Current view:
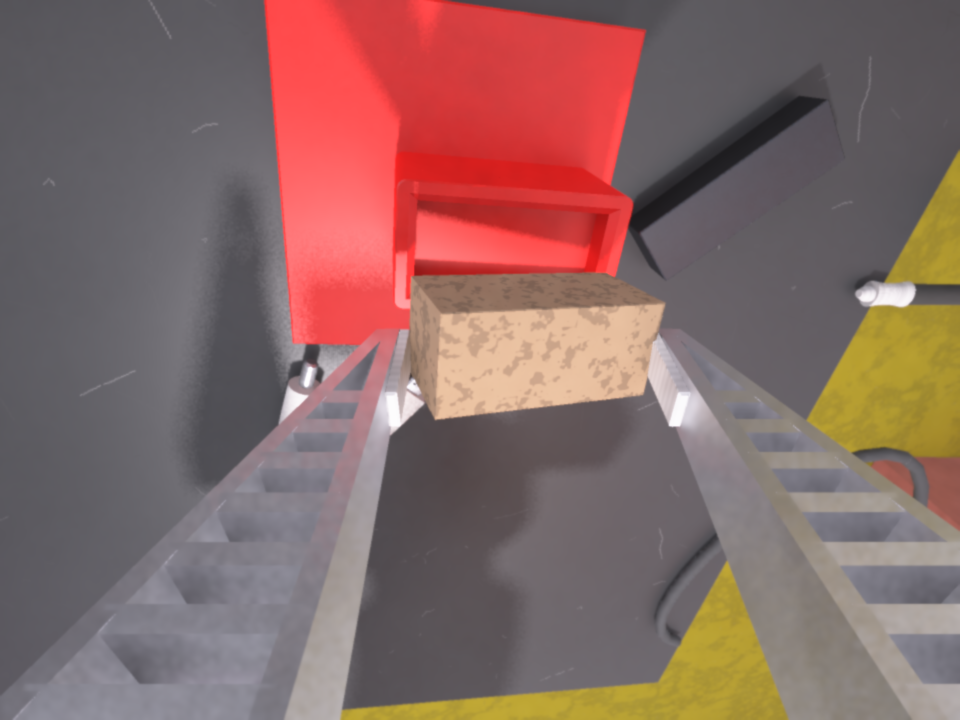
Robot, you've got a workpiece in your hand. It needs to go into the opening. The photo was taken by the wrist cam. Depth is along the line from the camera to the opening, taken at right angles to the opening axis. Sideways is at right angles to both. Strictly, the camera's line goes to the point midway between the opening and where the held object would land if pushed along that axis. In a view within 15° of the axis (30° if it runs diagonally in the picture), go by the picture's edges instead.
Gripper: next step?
Swing the workpiece's rear end 12.4° left, pivoting on its leading end. Shift the workpiece 7.3 mm right and 5.2 mm closer to the camera. Then slide it straight in.
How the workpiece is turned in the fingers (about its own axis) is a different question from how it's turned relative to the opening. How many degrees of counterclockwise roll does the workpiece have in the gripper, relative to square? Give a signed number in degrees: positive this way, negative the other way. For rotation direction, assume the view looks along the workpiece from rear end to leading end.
-5.1
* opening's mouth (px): (511, 254)
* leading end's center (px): (509, 318)
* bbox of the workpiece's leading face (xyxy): [408, 272, 605, 367]
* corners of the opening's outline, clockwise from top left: (417, 202), (612, 216), (592, 299), (413, 292)
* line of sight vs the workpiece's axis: 31.9°
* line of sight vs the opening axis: 23.2°
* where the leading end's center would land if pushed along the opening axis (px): (494, 284)
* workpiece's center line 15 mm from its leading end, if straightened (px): (524, 351)
